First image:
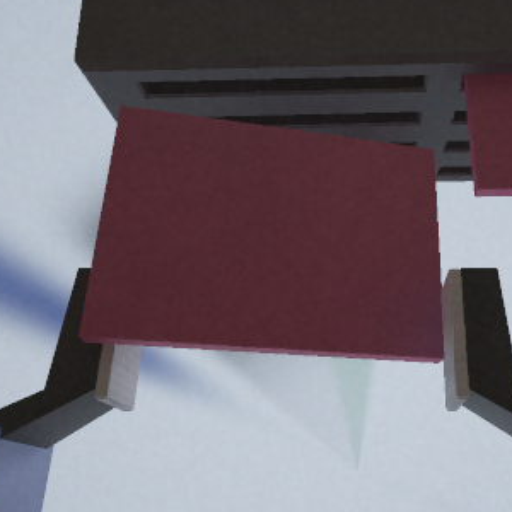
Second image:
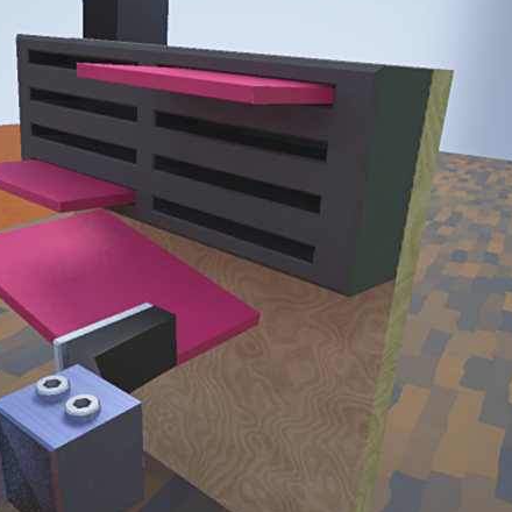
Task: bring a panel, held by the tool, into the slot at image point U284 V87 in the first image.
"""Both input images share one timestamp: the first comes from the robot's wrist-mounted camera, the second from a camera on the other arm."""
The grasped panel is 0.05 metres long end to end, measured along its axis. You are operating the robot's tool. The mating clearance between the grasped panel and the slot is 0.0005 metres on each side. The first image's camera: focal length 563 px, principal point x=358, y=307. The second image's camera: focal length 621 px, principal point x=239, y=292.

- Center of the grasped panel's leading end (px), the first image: x=285, y=133
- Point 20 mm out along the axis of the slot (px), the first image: x=283, y=159
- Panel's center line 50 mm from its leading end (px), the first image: x=273, y=349
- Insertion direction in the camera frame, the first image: [-0.03, -0.96, 0.28]
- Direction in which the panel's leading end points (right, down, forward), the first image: [0.00, -0.94, 0.35]
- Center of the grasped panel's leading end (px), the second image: x=174, y=261
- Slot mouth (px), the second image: x=223, y=226
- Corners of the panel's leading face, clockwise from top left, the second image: x=104, y=208, x=261, y=313, x=258, y=324, x=103, y=218
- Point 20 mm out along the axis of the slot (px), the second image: x=175, y=236
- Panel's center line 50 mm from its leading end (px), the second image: x=25, y=313
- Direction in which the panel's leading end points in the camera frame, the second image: [0.66, -0.29, 0.70]
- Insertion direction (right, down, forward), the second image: [0.67, -0.22, 0.71]
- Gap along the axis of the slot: 19 mm
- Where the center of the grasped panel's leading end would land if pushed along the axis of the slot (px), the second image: x=218, y=250
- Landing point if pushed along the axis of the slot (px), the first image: x=285, y=63
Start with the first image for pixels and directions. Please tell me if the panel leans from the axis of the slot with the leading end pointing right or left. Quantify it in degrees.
Right, 2 deg
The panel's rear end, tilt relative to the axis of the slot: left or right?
Left
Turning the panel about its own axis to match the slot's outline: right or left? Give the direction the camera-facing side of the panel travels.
Left
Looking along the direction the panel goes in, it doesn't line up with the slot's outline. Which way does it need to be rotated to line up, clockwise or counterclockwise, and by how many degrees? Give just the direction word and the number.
counterclockwise 13
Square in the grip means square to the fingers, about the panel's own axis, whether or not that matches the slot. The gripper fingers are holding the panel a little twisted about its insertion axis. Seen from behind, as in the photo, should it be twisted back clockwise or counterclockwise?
Counterclockwise
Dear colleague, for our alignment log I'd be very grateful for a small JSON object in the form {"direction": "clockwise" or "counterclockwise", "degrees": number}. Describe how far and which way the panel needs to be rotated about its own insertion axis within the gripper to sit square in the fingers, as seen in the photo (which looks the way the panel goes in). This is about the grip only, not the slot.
{"direction": "counterclockwise", "degrees": 13}
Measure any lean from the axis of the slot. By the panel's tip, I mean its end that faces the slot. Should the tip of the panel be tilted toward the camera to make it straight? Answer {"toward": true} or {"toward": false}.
{"toward": true}
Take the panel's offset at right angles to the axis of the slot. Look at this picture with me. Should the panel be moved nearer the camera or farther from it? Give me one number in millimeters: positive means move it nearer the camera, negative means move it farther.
-8 mm
